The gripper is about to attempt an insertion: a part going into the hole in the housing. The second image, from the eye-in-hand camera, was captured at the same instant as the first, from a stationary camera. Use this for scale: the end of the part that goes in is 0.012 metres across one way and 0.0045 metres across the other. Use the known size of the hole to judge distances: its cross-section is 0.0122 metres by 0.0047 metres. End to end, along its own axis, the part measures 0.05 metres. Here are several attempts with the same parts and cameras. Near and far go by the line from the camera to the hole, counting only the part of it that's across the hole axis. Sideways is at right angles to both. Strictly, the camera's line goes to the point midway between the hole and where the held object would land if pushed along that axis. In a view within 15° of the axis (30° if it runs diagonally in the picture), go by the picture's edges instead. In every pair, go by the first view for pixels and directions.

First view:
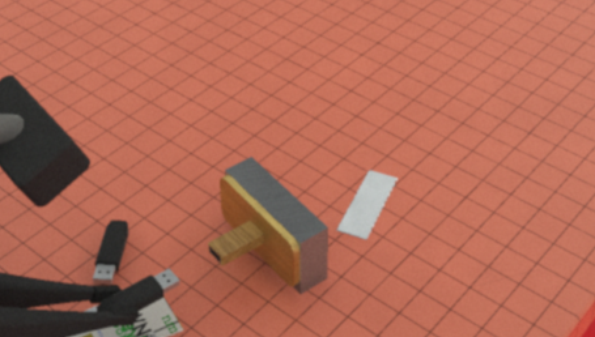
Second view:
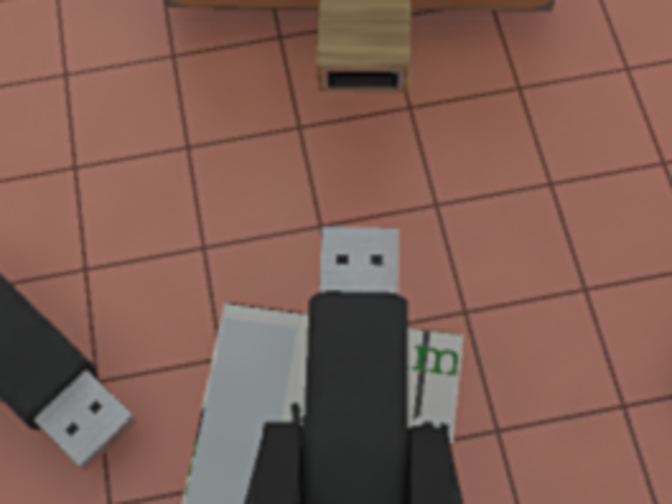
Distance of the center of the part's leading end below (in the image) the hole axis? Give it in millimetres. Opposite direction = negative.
0.0
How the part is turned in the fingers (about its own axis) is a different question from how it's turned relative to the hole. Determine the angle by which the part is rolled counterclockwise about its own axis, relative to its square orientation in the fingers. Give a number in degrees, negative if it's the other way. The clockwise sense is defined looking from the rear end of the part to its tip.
0
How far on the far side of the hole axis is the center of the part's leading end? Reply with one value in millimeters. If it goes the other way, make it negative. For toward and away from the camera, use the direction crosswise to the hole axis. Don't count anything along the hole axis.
0.0
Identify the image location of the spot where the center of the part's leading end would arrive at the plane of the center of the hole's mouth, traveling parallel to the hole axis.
(214, 254)
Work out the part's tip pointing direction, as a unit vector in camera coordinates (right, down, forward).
[0.80, -0.35, 0.49]
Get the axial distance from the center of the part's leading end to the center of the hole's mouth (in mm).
29.2 mm

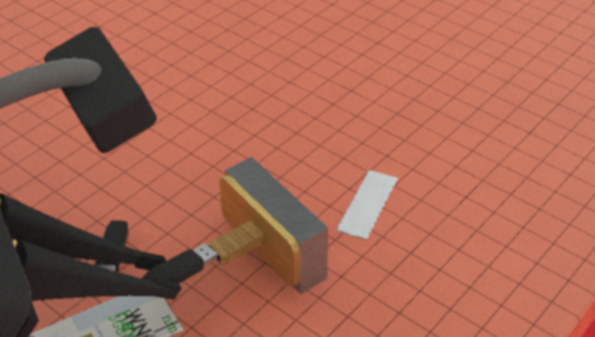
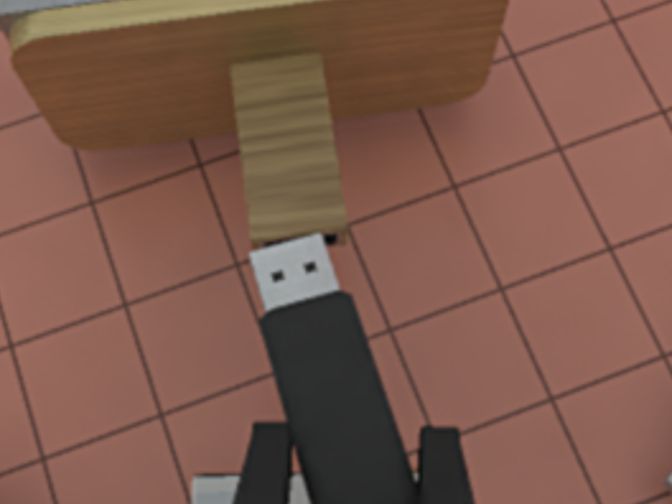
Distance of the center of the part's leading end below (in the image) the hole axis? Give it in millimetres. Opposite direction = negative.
-3.1
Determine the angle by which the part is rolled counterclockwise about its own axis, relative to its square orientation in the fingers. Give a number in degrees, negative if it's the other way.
2
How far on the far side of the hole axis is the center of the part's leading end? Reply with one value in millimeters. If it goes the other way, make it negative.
0.2
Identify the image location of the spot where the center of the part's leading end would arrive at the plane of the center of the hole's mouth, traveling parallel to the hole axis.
(212, 250)
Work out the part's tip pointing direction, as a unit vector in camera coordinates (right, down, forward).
[0.69, -0.27, 0.67]
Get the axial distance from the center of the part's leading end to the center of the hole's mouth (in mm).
1.3 mm

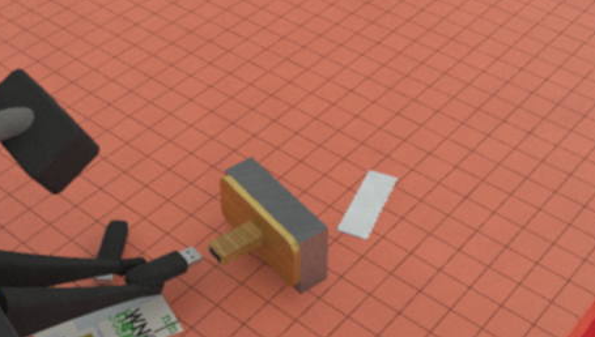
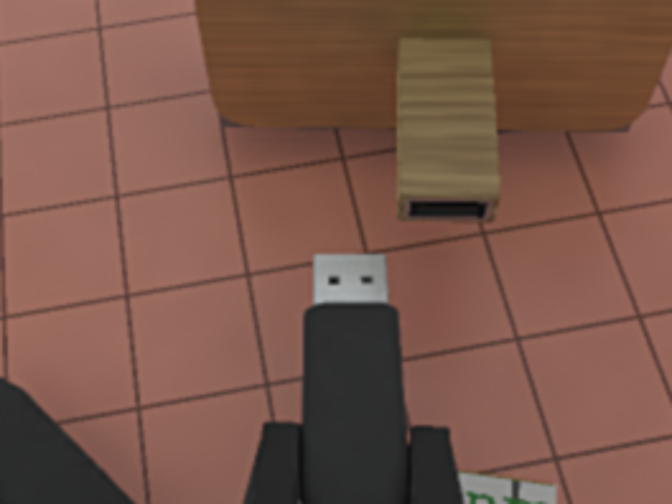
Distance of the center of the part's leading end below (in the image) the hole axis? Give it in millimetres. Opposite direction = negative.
-5.4
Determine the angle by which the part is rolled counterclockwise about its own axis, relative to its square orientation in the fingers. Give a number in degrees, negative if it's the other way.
0
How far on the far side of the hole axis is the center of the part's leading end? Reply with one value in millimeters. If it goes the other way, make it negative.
17.9
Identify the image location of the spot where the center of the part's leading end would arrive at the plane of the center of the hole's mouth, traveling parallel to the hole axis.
(202, 251)
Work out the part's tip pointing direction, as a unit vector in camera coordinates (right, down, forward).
[0.76, -0.22, 0.61]
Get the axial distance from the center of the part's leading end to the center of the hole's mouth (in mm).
3.9 mm

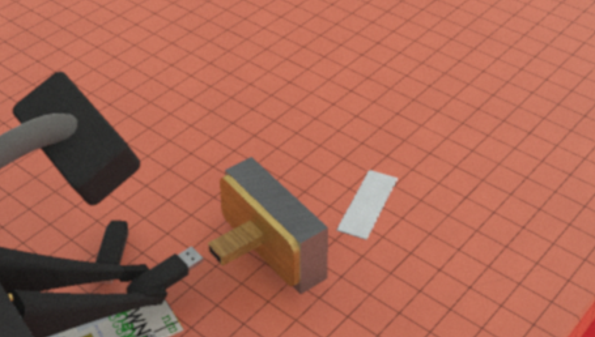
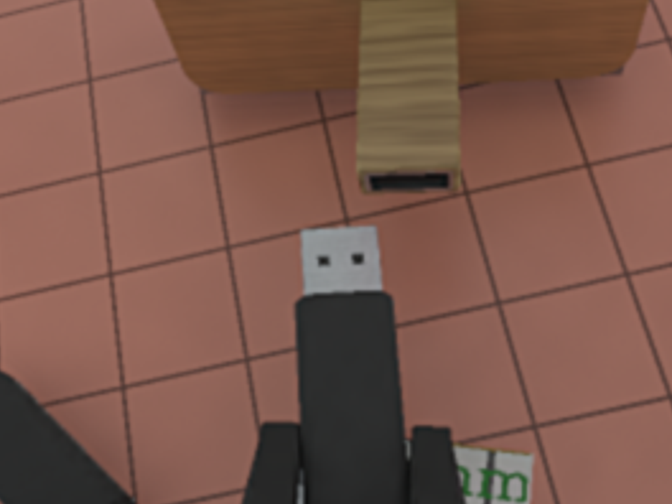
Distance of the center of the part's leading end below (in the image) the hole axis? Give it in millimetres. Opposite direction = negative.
-5.5
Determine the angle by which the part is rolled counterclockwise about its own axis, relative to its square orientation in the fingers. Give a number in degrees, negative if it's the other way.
0
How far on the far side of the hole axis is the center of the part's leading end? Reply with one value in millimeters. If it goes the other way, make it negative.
11.2
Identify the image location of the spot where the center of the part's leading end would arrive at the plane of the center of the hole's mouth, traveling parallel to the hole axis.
(205, 249)
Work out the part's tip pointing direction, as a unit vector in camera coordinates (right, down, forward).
[0.74, -0.39, 0.54]
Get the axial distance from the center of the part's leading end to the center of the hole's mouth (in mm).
6.0 mm
